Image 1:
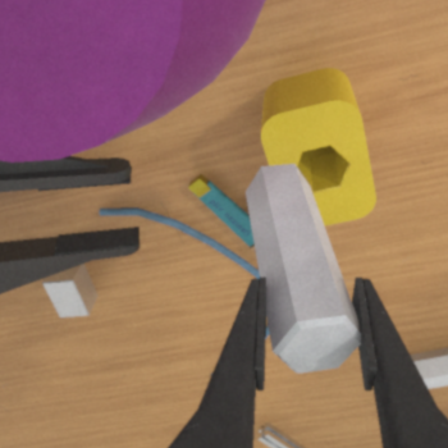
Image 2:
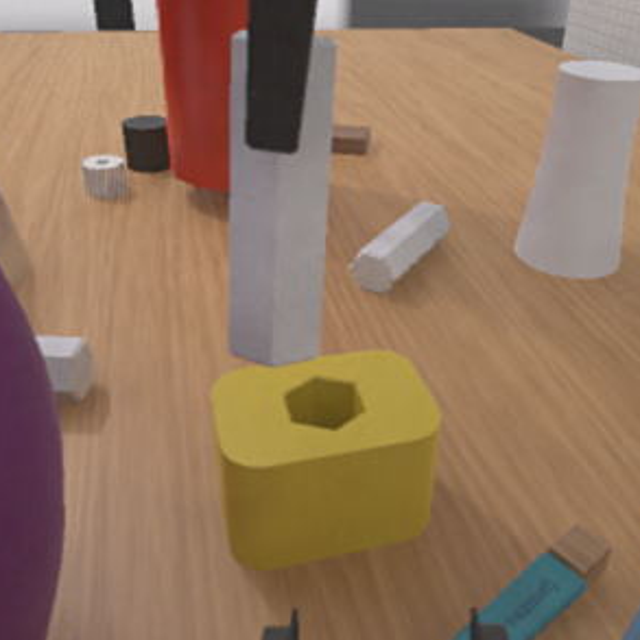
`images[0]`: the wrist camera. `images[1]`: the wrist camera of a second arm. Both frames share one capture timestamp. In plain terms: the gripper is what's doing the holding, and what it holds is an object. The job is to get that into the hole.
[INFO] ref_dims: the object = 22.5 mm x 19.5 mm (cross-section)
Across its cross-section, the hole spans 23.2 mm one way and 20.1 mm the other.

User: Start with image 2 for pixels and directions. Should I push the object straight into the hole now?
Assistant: Not yet. Tilt the object's back end 2.8° left and 8.9° closer to the camera, pivoting on its tip. Turn it 14.6° counterclockwise, as seen from its back end. Move the object 11.9 mm right and 17.5 mm farther from the camera. Then guide it straight in.

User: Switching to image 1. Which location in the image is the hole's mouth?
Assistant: [321, 170]

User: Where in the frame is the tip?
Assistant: [277, 186]

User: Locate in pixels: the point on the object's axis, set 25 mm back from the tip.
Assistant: [289, 233]

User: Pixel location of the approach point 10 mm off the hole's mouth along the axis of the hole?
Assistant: [323, 183]

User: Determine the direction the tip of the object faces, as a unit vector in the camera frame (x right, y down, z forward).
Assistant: [-0.16, -0.58, 0.80]

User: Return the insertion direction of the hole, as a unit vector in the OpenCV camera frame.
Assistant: [0.00, -0.55, 0.83]

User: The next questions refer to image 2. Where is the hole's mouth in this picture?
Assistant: [324, 401]

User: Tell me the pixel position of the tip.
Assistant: [275, 347]

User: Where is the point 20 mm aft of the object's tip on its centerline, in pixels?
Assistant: [278, 264]

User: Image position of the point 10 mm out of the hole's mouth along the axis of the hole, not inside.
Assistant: [324, 371]

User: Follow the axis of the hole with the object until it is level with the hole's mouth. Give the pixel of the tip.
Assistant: [278, 447]

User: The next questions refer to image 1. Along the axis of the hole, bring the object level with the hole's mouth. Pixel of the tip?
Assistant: [277, 146]

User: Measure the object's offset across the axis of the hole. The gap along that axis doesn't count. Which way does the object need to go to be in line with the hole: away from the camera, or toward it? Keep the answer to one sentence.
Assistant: It needs to go away from the camera.

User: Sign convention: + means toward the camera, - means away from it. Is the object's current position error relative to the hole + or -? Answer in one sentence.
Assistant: The error is +.
